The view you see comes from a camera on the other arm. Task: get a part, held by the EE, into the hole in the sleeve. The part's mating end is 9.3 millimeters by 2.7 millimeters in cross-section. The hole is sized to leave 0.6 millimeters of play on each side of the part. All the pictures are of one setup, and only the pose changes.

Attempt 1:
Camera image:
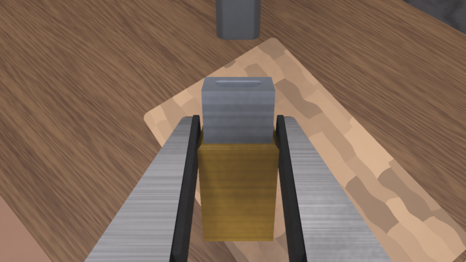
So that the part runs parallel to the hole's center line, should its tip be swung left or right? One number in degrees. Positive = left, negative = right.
0
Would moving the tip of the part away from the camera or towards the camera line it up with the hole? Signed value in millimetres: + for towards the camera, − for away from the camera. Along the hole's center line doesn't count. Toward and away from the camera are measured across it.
0.0
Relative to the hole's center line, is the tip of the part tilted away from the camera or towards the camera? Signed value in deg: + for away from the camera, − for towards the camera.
0
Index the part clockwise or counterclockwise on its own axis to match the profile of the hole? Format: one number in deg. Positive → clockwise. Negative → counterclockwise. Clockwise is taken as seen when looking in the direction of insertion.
0
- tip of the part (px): (238, 38)
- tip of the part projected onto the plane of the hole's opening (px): (238, 83)

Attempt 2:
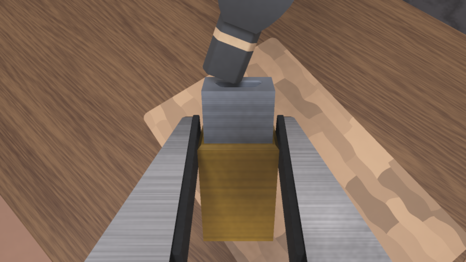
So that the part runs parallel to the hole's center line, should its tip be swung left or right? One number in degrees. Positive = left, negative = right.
-20
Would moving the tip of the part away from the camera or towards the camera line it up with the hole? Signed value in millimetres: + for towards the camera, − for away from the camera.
-0.8
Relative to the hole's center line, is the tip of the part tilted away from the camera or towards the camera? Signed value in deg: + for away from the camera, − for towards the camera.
+2
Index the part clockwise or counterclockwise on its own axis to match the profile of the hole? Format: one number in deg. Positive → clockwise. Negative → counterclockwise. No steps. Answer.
-2
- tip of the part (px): (221, 77)
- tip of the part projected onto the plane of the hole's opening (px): (221, 84)
